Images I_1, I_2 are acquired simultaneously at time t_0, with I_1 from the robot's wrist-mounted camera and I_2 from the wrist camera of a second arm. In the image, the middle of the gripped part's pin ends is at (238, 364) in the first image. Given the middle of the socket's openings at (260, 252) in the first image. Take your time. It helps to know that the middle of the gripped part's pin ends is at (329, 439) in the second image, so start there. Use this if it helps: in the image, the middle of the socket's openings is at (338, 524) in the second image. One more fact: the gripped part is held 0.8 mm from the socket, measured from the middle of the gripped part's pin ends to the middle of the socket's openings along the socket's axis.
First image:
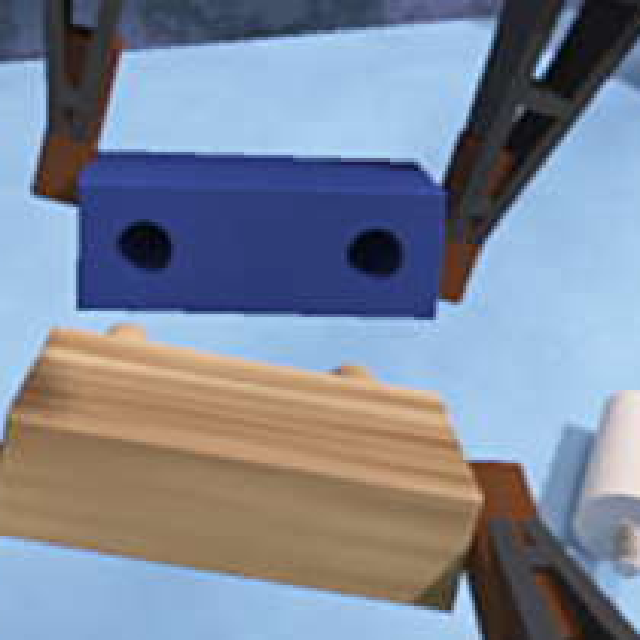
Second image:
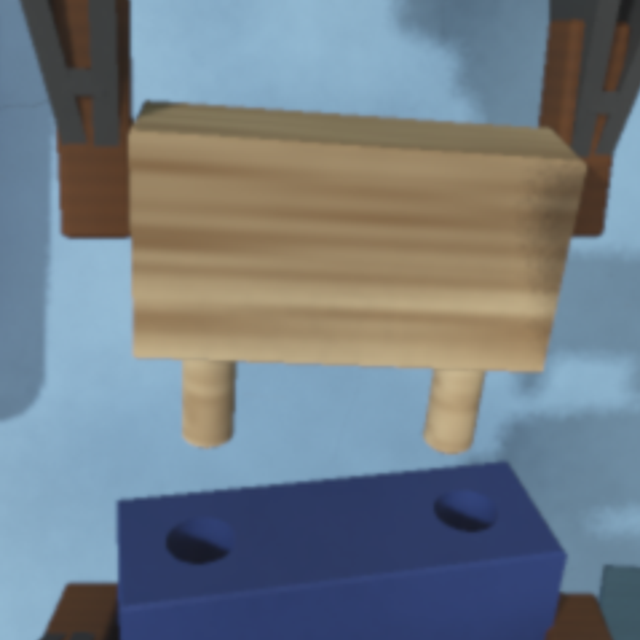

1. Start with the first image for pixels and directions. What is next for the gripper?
Tilt the gripped part's tail end 2.0° right, pivoting on its leading end. Turn it 8.4° counterclockwise, as seen from its tail end. Move the gripped part 0.44 cm right and 1.52 cm to the near side. Then slide it straight in.
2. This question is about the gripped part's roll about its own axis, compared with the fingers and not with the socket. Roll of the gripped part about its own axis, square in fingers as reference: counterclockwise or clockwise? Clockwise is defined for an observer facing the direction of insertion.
clockwise
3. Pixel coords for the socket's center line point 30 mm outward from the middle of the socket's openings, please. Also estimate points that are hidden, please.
(272, 329)
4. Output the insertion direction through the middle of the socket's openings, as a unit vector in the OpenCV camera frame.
[-0.03, -0.21, 0.98]
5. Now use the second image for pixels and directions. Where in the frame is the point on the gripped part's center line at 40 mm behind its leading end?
(359, 132)
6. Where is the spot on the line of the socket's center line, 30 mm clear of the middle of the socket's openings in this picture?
(353, 285)
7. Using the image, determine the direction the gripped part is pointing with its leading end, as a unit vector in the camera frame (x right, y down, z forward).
[-0.09, 0.88, 0.46]
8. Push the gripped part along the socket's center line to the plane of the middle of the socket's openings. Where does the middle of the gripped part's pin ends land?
(329, 444)
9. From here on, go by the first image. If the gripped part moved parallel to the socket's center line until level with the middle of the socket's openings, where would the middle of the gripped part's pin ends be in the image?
(238, 361)
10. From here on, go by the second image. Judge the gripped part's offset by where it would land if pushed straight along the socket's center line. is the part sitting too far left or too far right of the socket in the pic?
too far left
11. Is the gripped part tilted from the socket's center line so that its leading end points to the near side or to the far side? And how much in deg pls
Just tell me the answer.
near side, 0.5°
